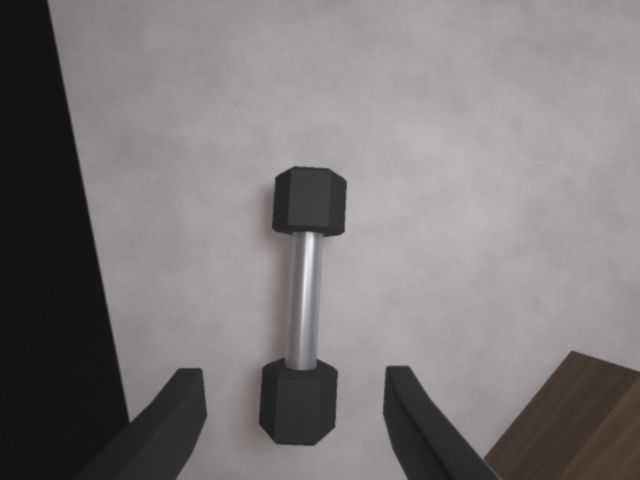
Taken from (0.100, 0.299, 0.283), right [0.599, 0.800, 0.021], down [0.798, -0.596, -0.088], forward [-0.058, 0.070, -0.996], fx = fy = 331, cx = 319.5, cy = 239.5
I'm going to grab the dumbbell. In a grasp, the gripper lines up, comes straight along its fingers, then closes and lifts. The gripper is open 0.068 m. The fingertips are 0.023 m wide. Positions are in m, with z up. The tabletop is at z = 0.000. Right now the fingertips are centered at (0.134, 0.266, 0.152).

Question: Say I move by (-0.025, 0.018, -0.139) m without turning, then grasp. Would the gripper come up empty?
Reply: No

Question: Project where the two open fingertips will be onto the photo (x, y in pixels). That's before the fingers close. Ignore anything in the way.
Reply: (262, 289) and (346, 288)

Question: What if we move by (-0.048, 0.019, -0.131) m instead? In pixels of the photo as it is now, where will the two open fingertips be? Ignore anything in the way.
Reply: (243, 266) and (329, 265)
